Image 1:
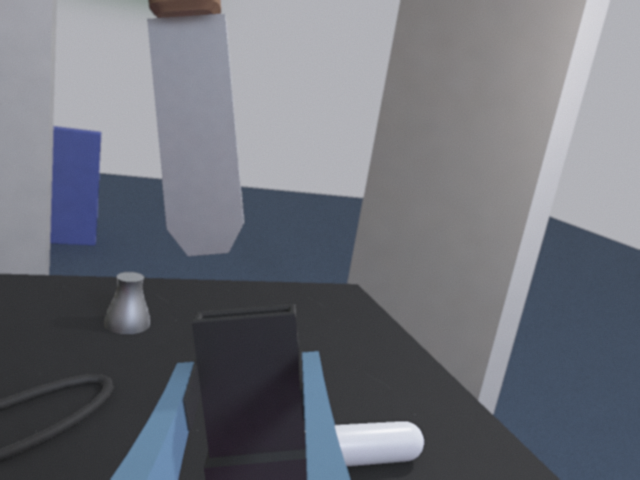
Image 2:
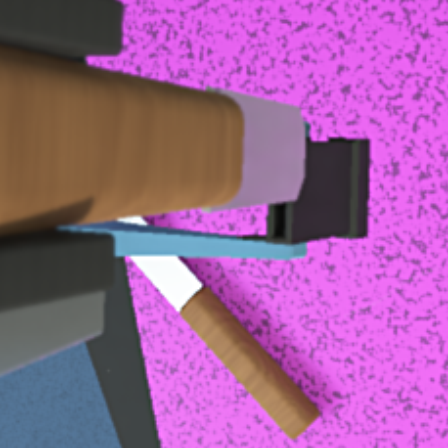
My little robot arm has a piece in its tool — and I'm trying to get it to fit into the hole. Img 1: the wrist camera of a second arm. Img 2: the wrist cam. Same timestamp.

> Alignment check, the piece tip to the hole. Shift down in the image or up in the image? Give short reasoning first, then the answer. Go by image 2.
Tip at (303, 153), hole at (279, 191)
Gap along the axis ≈ 13.4 mm
Pushed straight in, it lands at (325, 153)
Its miss has a component of 36.8 px up in the image
Scale that way ≈ 3.98 px/mm
Offset = 36.8 / 3.98 = 9.2 mm
So: down
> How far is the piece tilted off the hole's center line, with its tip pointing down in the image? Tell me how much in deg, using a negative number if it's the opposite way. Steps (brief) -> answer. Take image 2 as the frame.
Tip at (303, 153)
50 mm back along its center line: (236, 150)
If it were straight, that would be at (192, 150)
The difference has a component of 1.4 px down in the image
At about 5.38 px/mm, that's 1.4 / 5.38 = 0.3 mm
Its rear end leans asin(0.3 / 50) = 0° that way
So: 0
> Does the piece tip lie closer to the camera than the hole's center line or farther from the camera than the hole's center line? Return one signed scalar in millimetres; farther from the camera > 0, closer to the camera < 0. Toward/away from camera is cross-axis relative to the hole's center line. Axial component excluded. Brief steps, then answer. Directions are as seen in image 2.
Image 2: tip at (303, 153), hole at (279, 191)
Image 1: tip at (208, 254), hole at (244, 312)
Let g be the gap along the axis, d the offset away from image 2's camera, and s the offset downward in image 2
s ≈ -9.2 mm
In image 2 it looks -6.1 mm out along the axis: 0.44 g + 0.9 d + 0.04 s = -6.1
In image 1 it looks 17.3 mm out along the axis: 0.94 g - 0.35 d - 0.02 s = 17.3
Solving: g = 13.4 mm, d = -12.9 mm
So: -12.9
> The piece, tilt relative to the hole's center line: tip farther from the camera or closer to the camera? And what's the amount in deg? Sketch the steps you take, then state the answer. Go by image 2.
If it were straight, the piece would be seen about 25° from end-on
It's seen about 14° from end-on
Its rear end leans 25 - 14 = 11° closer to the camera, so its tip points farther from the camera
So: farther, 11°
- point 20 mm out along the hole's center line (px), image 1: (237, 239)
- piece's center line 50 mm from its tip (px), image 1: (191, 74)
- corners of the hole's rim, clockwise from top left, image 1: (202, 313), (287, 306), (287, 310), (200, 317)
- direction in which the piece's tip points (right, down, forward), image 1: [0.08, 1.00, 0.06]
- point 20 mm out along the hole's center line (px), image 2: (242, 194)
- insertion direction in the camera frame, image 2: [0.42, 0.04, 0.91]
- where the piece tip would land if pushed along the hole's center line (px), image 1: (213, 299)
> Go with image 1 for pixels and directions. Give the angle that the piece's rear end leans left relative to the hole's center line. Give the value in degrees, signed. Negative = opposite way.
-1
